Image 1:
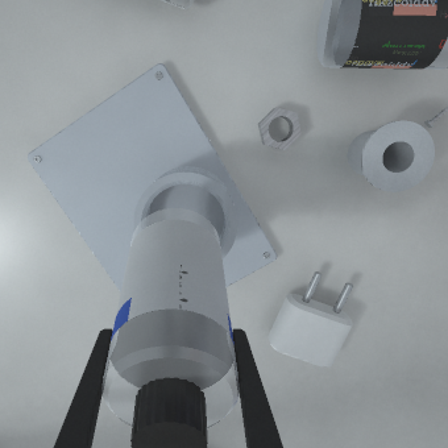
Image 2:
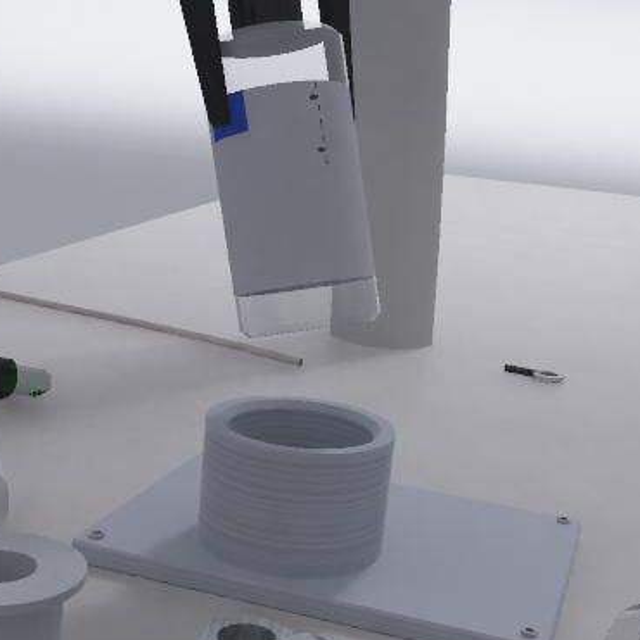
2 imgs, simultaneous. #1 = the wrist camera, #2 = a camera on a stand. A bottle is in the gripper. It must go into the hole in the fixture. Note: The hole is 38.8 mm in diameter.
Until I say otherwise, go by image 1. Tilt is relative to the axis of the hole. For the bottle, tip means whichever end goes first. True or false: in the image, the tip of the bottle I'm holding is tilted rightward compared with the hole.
False
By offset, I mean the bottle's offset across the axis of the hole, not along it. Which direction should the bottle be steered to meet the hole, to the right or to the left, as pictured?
It should be steered to the right.
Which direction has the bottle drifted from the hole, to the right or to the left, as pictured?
It has drifted to the left.
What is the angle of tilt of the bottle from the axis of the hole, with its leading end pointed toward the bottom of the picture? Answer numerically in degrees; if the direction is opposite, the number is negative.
-18
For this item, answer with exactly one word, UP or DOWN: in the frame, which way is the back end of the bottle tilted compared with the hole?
DOWN
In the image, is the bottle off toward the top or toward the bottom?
Bottom
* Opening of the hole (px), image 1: [185, 224]
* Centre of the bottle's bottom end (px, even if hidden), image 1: [175, 244]
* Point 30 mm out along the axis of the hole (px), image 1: [181, 241]
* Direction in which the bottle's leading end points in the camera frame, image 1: [0.00, -0.54, 0.84]
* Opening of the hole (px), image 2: [301, 422]
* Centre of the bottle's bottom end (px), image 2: [311, 329]
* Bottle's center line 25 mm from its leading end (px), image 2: [297, 233]
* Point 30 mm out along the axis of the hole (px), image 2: [312, 311]
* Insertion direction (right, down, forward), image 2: [-0.10, 0.95, 0.28]
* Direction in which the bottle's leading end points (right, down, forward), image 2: [0.14, 0.99, 0.08]
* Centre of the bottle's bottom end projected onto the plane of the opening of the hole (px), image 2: [302, 418]
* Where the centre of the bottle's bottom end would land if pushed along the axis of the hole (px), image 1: [179, 230]
